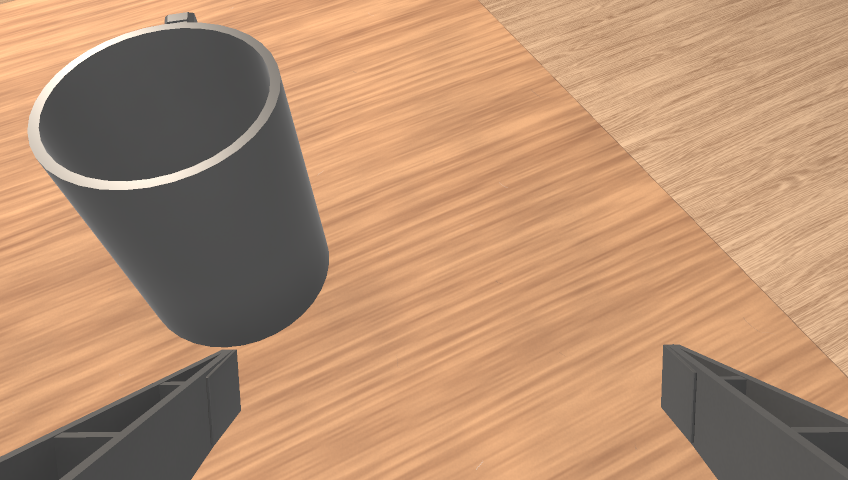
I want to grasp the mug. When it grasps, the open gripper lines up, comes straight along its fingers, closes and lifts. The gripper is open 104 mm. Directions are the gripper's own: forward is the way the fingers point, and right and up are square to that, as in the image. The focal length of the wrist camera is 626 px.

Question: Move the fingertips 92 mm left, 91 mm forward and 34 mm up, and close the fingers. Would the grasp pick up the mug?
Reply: Yes

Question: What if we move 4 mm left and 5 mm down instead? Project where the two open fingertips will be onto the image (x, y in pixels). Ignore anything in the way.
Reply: [224, 400] and [644, 396]

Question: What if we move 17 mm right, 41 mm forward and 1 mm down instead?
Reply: [337, 334] and [672, 330]
